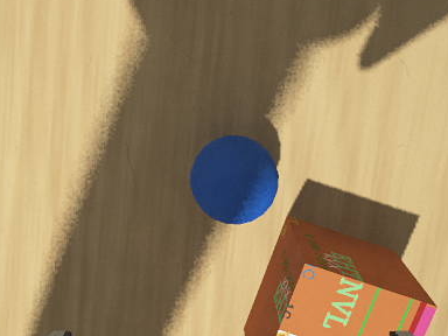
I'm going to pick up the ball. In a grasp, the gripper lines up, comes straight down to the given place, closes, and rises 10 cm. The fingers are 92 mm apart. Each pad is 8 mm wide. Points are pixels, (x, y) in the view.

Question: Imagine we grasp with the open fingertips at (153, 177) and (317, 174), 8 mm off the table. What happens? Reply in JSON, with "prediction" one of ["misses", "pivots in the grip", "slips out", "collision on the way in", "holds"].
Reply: {"prediction": "holds"}
